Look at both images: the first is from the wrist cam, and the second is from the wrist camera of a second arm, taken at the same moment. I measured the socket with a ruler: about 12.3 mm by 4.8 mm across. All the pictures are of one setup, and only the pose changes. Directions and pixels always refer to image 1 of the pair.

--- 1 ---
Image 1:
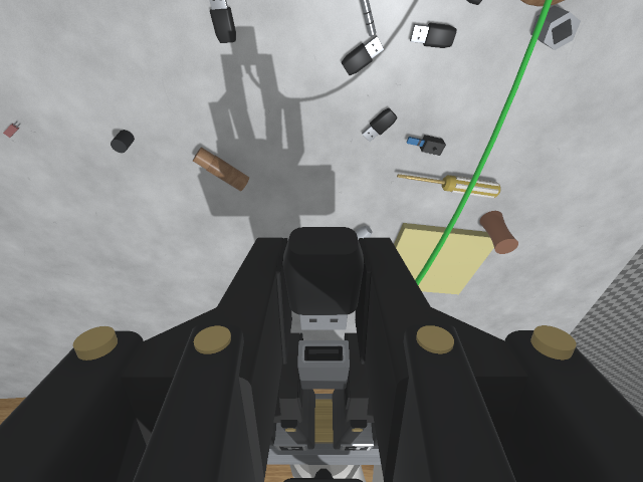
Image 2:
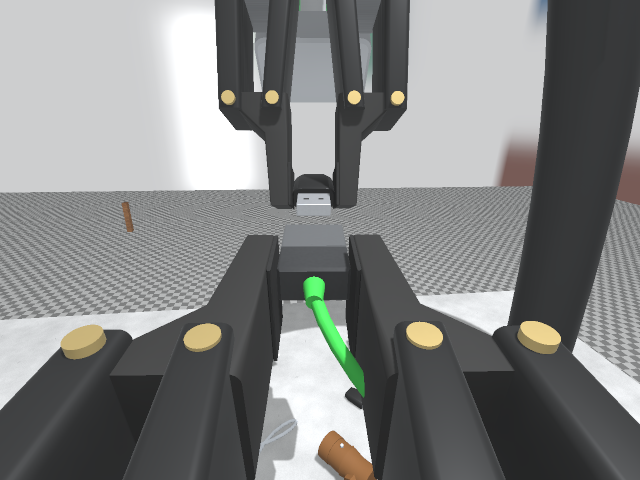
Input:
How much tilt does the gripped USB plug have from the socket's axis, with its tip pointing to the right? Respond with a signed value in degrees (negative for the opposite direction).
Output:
0
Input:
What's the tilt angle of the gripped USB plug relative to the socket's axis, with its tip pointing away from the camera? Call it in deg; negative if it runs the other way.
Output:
0
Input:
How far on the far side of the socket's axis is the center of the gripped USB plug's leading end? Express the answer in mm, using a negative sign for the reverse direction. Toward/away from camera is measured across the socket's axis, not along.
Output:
0
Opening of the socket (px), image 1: (323, 353)
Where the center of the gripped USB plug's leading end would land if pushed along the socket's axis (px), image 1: (323, 353)

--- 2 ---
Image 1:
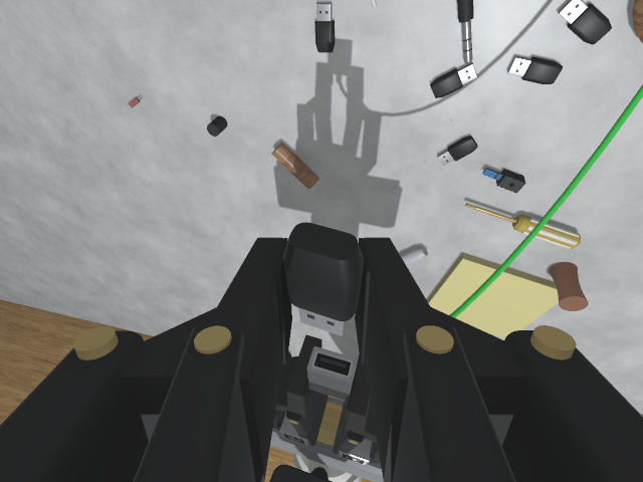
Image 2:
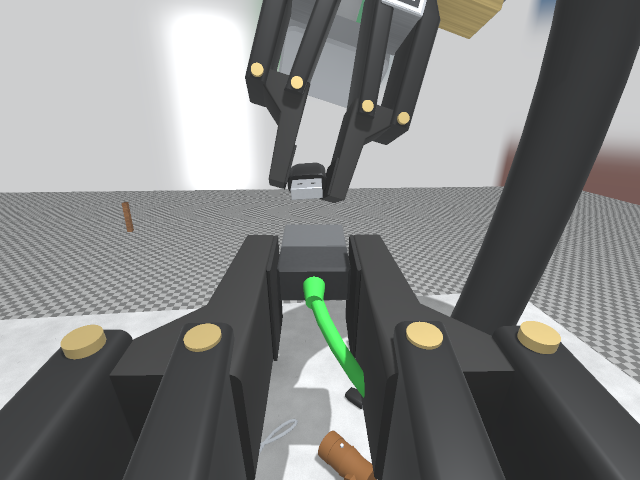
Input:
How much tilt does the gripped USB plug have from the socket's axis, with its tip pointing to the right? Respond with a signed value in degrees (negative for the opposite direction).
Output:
0
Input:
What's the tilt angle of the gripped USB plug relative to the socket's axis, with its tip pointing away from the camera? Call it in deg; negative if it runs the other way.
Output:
0
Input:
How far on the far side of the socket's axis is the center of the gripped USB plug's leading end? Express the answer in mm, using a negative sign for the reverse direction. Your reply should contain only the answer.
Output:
-1
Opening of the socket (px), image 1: (332, 364)
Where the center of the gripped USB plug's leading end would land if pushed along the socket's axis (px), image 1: (323, 366)
